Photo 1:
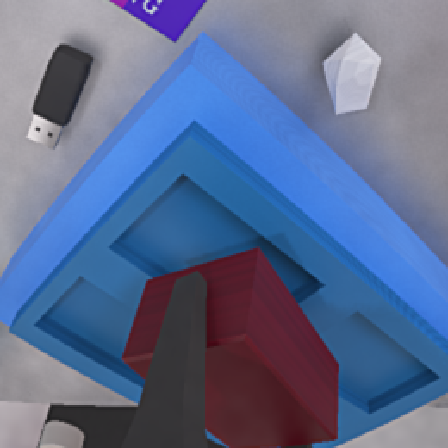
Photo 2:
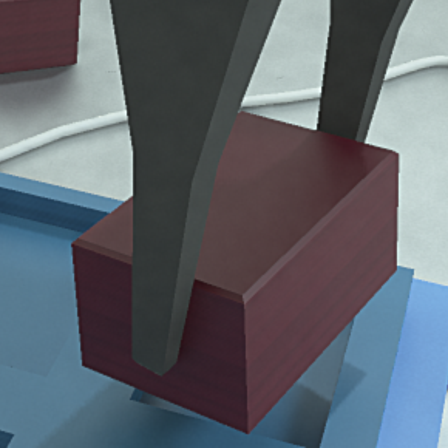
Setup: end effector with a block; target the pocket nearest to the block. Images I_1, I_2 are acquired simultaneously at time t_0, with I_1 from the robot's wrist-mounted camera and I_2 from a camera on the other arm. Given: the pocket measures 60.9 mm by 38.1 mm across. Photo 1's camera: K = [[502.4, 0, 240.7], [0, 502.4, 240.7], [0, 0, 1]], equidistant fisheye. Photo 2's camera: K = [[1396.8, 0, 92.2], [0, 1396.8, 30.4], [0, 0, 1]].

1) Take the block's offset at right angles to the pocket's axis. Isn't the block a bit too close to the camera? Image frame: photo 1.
No
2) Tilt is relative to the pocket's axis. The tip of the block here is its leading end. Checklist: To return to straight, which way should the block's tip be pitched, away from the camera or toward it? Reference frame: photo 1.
The tip should be pitched 5.7° away from the camera.
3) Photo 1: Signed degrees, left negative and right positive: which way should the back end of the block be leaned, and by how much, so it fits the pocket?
+5.3°
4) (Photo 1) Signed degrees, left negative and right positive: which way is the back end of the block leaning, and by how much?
-5.3°
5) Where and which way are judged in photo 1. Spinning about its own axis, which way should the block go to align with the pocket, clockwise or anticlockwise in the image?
It should go anticlockwise.
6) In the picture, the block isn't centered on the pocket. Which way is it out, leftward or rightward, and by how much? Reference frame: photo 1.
Rightward, 11 mm
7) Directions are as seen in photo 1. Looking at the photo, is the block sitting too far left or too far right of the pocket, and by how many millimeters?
Too far right, 11 mm
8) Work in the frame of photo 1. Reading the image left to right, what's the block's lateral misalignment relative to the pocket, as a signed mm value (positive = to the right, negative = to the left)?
+11 mm
